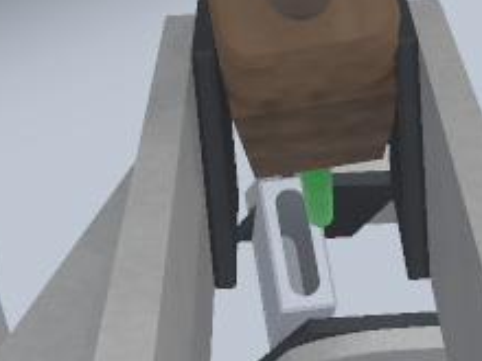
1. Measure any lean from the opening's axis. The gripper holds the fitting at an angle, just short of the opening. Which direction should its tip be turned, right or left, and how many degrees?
Left, 5 degrees
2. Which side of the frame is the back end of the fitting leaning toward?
Left
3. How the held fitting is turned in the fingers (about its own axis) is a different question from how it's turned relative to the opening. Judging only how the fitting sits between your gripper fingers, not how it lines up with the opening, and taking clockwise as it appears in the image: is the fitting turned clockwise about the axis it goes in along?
No
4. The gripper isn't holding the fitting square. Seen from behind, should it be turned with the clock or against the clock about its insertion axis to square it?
It should be turned with the clock.
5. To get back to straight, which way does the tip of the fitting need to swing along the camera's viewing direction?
Toward the camera
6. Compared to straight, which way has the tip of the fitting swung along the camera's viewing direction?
Away from the camera
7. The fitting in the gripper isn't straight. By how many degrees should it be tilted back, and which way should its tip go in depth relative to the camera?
2°, tip toward the camera
